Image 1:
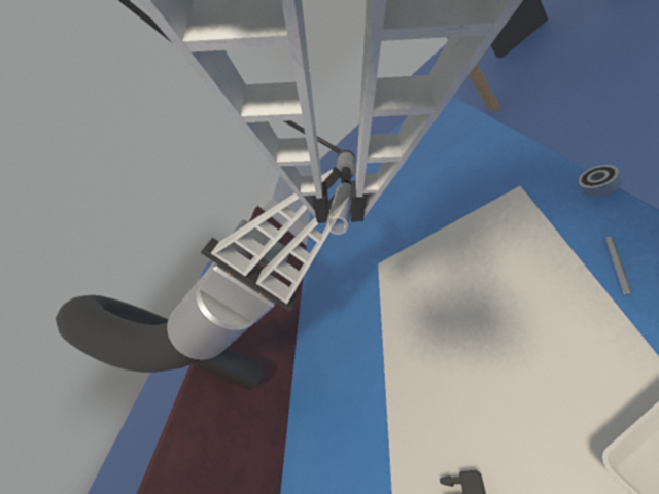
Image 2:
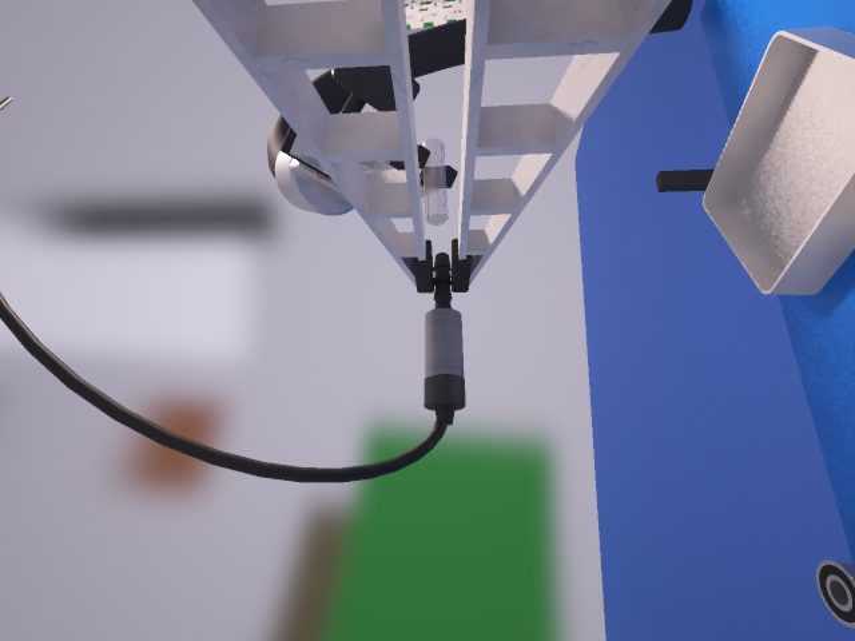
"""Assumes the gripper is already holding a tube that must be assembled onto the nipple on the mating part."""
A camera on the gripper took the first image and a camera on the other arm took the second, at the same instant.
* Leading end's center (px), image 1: (345, 191)
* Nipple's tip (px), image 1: (345, 183)
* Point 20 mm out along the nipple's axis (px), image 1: (345, 194)
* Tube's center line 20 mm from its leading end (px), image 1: (341, 205)
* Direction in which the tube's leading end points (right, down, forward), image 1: [0.14, -0.55, 0.82]
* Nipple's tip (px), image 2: (442, 256)
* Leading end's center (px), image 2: (436, 219)
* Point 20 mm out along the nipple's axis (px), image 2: (441, 220)
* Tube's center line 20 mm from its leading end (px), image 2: (435, 184)
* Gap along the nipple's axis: 21.8 mm
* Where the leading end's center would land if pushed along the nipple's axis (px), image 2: (437, 258)
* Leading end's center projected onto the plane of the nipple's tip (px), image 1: (345, 179)
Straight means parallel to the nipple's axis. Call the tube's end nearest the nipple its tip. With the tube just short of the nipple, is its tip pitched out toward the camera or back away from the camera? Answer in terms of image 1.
Out toward the camera
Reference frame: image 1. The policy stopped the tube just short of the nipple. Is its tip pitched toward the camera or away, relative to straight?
Its tip is pitched toward the camera.
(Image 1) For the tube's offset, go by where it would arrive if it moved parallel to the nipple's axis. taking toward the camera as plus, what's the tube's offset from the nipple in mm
+2.7 mm
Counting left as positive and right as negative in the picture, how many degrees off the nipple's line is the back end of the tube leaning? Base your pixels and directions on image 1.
5.2°
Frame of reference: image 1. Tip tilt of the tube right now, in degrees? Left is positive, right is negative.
-5.2°
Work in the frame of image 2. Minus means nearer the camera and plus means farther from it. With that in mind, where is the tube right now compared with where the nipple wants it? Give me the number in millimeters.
+1.7 mm
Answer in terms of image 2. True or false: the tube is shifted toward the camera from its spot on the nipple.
False
